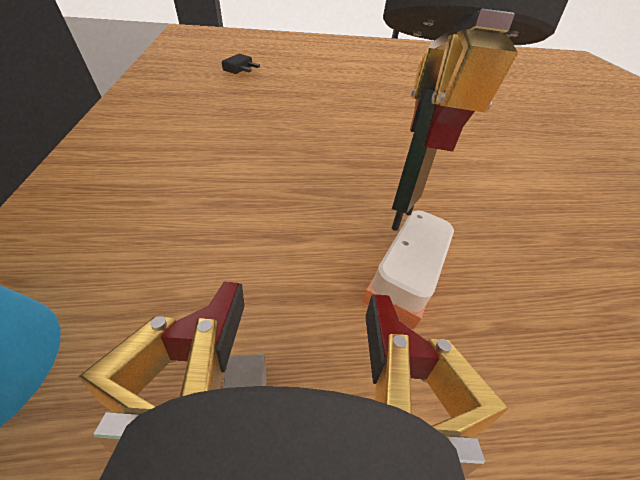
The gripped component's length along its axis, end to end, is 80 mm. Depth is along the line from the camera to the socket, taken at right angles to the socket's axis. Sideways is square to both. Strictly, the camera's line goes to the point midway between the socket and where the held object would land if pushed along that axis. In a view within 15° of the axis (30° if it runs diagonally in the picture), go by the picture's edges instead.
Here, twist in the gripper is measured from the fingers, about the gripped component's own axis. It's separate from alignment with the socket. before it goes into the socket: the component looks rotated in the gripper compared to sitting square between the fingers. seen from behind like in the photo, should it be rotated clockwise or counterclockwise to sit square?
counterclockwise
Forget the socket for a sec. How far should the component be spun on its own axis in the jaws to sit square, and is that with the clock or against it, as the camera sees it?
20 degrees against the clock
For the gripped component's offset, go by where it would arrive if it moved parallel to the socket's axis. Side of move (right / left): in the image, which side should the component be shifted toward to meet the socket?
Right
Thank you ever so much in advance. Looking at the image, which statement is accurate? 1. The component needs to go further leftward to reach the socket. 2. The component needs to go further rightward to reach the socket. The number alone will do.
2
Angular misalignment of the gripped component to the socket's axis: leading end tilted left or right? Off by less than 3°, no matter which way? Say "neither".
right
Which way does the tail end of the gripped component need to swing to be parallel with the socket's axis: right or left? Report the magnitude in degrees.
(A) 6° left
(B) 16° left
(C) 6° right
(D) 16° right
C
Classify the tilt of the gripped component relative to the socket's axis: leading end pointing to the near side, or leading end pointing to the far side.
near side
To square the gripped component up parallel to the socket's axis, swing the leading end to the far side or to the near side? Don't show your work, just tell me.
far side
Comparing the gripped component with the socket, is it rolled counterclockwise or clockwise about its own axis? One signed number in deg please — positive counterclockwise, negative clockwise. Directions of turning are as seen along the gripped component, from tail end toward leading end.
-1
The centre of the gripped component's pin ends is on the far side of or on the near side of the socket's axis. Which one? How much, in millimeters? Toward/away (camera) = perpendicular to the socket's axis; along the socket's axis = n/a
11.2 mm to the near side
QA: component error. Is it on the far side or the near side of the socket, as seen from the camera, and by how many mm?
Near side, 11.2 mm
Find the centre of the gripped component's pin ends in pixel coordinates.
[401, 221]
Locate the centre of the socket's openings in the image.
[412, 229]
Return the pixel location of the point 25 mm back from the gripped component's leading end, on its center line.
[412, 186]
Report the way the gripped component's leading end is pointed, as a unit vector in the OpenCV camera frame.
[-0.17, 0.89, 0.43]
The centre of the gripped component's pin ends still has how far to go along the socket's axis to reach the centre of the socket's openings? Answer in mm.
9.5 mm
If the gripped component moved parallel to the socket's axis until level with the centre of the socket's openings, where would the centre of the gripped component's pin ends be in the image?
[397, 232]
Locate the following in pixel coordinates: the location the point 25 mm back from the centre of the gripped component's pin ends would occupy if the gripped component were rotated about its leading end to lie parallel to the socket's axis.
[415, 190]
